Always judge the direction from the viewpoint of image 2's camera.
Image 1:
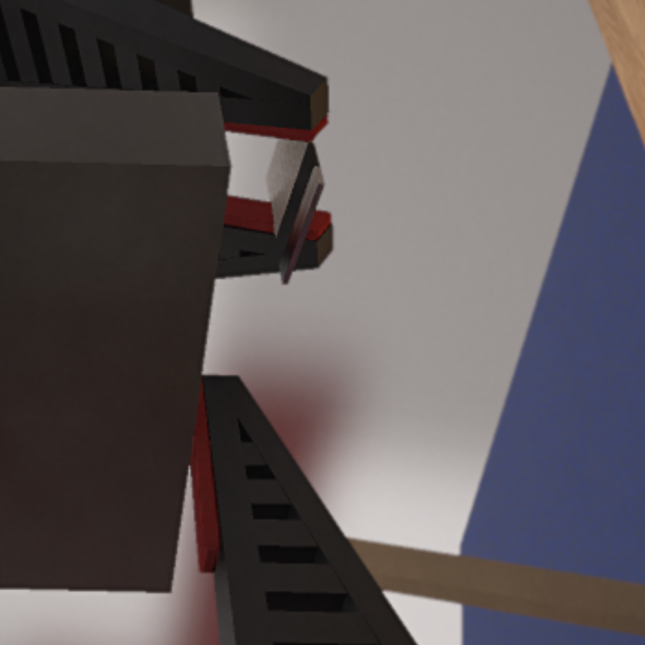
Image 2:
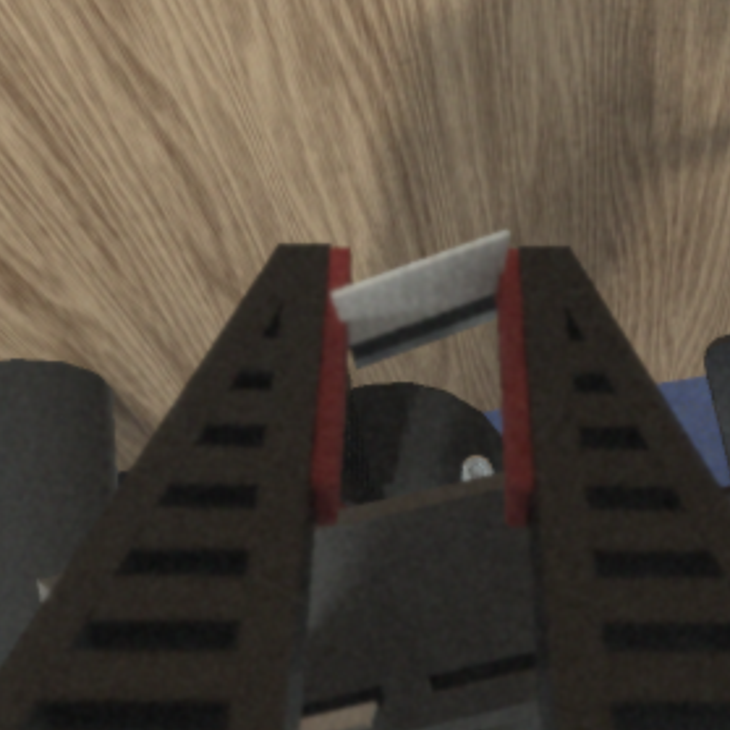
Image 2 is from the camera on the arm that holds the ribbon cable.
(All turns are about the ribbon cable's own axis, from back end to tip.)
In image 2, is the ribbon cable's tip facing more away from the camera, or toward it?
Away
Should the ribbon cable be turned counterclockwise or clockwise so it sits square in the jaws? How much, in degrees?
21° clockwise
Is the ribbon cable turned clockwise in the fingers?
No
